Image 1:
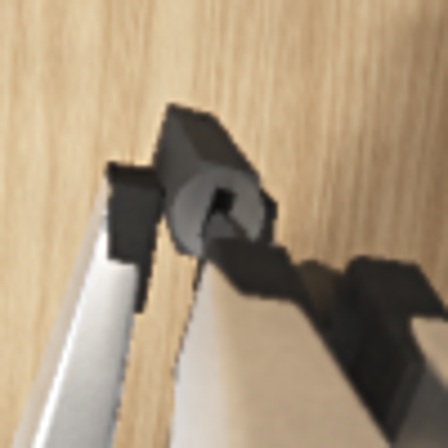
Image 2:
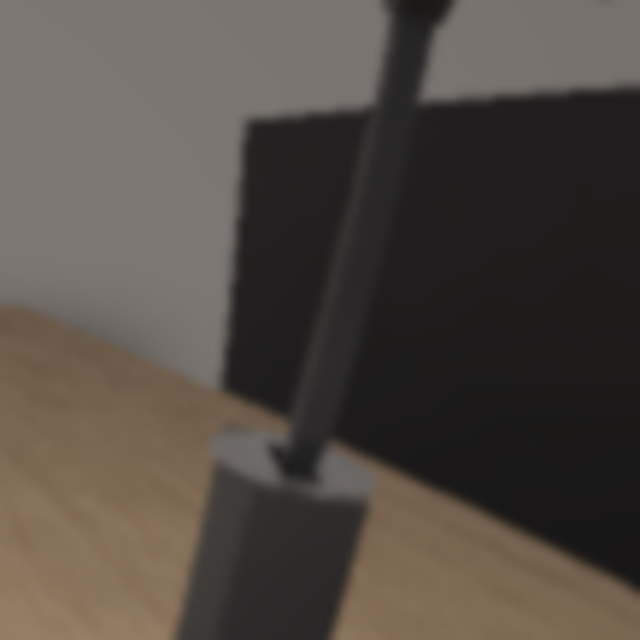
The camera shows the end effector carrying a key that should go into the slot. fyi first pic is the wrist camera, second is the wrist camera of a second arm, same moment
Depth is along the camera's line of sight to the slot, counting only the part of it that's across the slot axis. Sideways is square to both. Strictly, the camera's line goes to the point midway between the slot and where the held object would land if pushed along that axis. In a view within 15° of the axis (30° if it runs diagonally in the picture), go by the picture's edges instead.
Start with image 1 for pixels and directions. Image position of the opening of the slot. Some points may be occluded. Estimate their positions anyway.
(218, 215)
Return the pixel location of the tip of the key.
(215, 225)
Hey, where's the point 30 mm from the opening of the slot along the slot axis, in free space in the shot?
(257, 293)
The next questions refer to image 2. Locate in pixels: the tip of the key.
(297, 467)
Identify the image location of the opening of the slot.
(293, 463)
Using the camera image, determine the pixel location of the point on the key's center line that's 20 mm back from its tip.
(372, 194)
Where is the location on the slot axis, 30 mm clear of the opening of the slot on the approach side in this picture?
(373, 47)
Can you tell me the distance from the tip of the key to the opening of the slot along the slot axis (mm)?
0.2
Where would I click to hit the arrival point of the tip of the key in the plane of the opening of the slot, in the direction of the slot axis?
(296, 470)
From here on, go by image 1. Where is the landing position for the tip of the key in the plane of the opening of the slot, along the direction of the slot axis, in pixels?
(214, 225)
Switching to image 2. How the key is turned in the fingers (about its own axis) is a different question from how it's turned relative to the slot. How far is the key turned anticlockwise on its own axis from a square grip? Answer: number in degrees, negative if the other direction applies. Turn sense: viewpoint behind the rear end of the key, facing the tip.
-14.3
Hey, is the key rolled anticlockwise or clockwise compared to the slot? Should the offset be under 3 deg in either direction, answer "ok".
Clockwise
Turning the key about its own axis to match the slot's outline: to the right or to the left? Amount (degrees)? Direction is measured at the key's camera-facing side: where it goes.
8.6 deg right
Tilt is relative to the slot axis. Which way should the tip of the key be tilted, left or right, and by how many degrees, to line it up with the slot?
Right, 3.5 degrees
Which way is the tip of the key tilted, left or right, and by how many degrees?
Left, 3.5 degrees
